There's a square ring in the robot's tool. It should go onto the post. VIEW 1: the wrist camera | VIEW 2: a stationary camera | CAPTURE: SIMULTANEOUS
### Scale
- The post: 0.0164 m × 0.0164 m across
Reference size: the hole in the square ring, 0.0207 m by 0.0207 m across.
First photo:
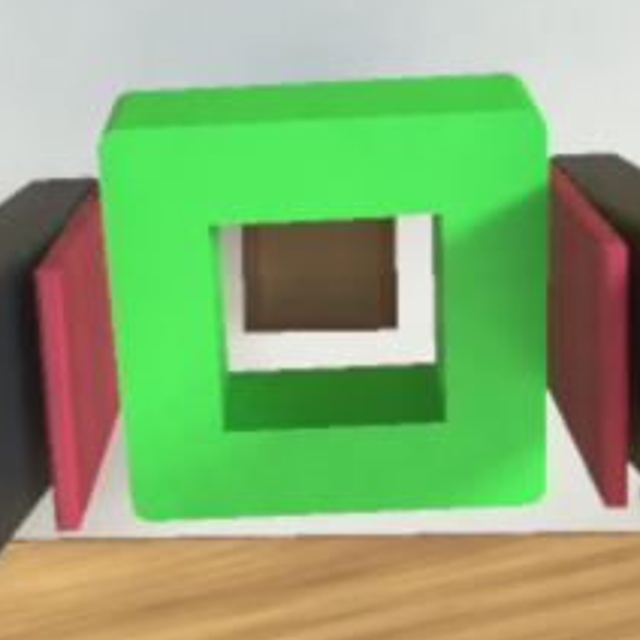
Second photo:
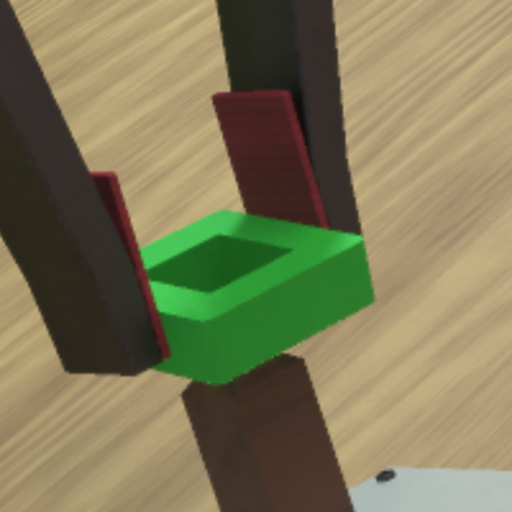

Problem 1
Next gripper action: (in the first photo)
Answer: Tilt the square ring's back end 11 degrees up in the image, pivoting on its leading end. Then guide it straight on.
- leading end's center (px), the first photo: (326, 271)
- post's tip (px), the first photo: (319, 260)
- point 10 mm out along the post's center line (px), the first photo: (320, 282)
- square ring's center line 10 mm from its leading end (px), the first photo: (329, 315)
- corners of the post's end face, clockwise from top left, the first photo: (258, 202), (378, 200), (380, 317), (261, 319)
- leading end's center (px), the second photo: (226, 326)
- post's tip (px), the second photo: (238, 366)
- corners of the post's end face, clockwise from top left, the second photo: (192, 380), (243, 352), (285, 352), (233, 380)
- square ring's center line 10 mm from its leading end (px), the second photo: (216, 274)
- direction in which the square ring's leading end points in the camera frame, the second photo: [0.14, 0.93, 0.33]
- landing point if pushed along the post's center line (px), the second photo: (239, 364)
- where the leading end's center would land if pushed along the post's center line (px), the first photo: (326, 255)
